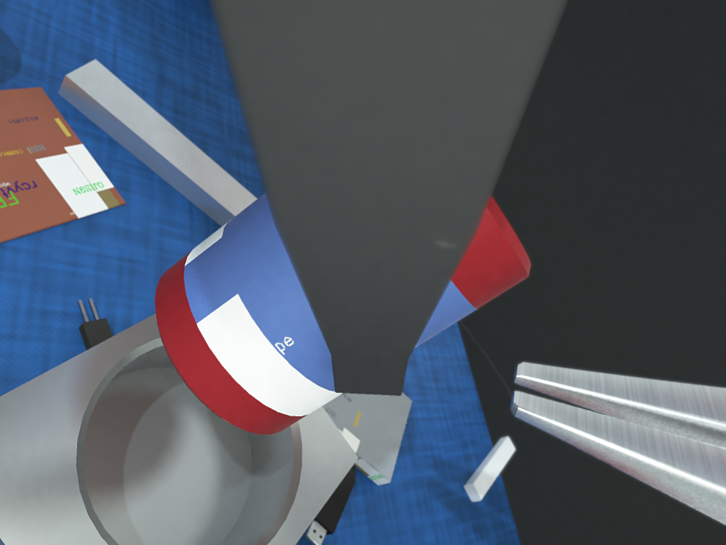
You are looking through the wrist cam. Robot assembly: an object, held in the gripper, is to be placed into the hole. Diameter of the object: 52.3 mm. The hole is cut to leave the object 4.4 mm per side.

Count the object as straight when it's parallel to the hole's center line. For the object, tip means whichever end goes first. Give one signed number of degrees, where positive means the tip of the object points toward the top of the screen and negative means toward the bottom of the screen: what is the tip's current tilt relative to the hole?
-3.5

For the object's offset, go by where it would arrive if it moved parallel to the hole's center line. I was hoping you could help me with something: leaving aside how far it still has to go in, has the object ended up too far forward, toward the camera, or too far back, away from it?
back

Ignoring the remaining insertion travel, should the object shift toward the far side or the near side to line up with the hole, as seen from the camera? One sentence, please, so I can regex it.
It should shift toward the near side.

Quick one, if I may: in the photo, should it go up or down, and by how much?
Down, 19.4 mm

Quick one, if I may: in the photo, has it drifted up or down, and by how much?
Up, 19.4 mm

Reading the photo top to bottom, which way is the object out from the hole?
Toward the top

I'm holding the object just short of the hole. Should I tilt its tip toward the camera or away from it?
Away from the camera.

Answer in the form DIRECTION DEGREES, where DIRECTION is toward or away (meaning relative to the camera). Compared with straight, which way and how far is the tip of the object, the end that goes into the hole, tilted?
toward 24.1

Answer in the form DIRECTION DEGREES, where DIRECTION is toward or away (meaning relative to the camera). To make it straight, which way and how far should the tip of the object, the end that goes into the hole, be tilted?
away 24.1
